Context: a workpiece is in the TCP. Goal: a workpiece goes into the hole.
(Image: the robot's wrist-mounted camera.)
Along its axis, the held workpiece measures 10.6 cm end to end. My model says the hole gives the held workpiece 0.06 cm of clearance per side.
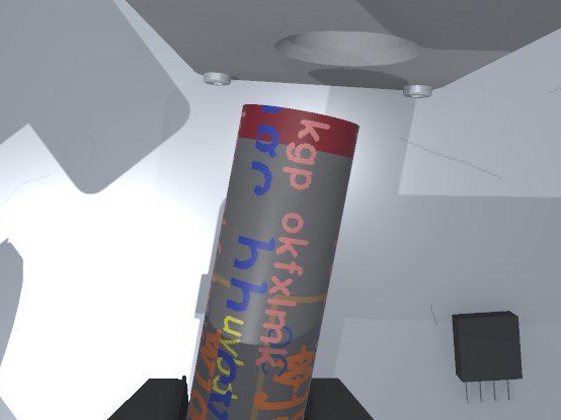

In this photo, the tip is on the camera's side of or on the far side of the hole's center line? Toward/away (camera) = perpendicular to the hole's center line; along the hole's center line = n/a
camera's side

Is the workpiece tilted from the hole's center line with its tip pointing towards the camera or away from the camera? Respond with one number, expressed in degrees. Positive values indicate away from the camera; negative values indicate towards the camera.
-0.1
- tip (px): [300, 116]
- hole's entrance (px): [346, 50]
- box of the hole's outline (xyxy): [285, 34, 408, 63]
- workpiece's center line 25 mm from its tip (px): [274, 257]
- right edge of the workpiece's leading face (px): [359, 126]
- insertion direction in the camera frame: [0.07, -1.00, -0.02]
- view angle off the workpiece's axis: 84.6°
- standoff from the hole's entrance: 12 mm
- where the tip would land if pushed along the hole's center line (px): [305, 44]
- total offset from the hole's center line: 8 mm
